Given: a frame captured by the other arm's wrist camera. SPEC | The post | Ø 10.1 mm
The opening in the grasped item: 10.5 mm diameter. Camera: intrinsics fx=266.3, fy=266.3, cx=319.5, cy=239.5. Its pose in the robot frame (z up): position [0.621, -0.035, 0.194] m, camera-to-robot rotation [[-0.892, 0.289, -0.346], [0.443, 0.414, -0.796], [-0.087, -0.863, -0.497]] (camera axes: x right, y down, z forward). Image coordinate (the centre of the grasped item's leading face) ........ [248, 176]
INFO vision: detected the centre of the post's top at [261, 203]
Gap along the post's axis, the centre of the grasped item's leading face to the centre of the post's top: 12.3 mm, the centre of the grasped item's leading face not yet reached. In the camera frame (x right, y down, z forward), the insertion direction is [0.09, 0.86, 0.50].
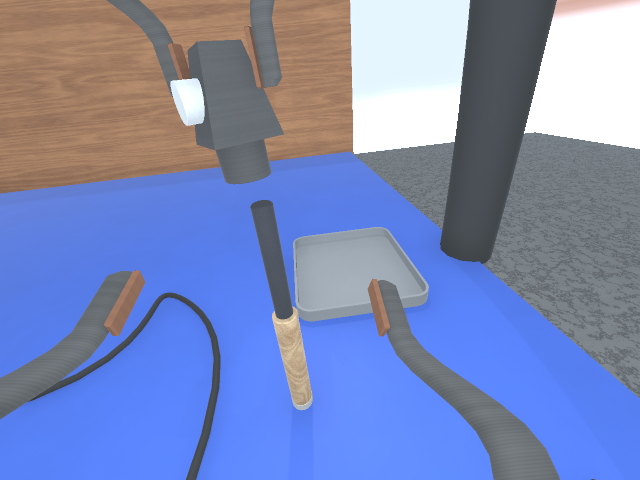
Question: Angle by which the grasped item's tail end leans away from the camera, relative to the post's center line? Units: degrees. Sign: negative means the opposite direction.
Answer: 1.0

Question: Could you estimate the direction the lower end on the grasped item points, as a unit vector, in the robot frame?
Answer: [-0.04, 0.02, -1.00]

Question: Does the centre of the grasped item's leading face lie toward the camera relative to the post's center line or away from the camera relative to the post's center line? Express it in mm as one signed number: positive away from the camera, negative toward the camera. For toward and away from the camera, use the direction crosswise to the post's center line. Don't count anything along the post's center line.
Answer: 0.9

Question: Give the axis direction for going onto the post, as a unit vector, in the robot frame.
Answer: [0.00, 0.00, -1.00]

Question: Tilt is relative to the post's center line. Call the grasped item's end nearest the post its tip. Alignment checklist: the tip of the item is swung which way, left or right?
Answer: right
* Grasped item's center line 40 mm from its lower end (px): [218, 62]
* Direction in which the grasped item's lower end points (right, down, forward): [0.13, 0.86, 0.49]
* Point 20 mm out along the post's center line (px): [251, 157]
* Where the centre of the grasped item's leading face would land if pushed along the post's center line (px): [254, 204]
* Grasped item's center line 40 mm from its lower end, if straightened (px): [222, 61]
